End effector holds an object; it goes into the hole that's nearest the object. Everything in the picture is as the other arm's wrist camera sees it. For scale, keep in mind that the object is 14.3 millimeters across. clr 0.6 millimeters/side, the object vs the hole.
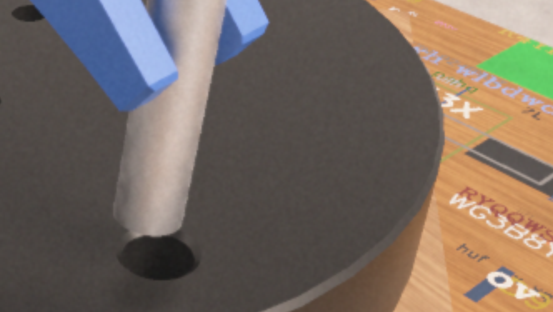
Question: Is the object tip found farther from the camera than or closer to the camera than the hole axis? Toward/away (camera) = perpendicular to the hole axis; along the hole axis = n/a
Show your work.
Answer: Lower end at [147, 216], hole at [158, 252]
Gap along the axis ≈ 10.4 mm
Pushed straight in, it lands at [144, 255]
Its miss has a component of 4.5 px closer to the camera
Scale that way ≈ 3.03 px/mm
Offset = 4.5 / 3.03 = 1.5 mm
Answer: closer

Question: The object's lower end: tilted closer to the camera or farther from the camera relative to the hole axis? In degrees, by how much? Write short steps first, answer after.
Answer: Lower end at [147, 216]
30 mm back along its center line: [171, 84]
If it were straight, that would be at [156, 90]
The difference has a component of 8.2 px farther from the camera
At about 2.7 px/mm, that's 8.2 / 2.7 = 3.0 mm
Its upper end leans asin(3.0 / 30) = 6° that way, so its lower end points closer to the camera
Answer: closer, 6°

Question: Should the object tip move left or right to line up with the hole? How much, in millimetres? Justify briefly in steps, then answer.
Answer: Lower end at [147, 216], hole at [158, 252]
Gap along the axis ≈ 10.4 mm
Pushed straight in, it lands at [144, 255]
Its miss has a component of 13.2 px left
Scale that way ≈ 4.77 px/mm
Offset = 13.2 / 4.77 = 2.8 mm
Answer: right, 2.8 mm
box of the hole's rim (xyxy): [121, 229, 195, 275]
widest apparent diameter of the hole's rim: 73 px
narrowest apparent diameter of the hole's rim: 46 px
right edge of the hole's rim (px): [195, 255]
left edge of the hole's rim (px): [122, 248]
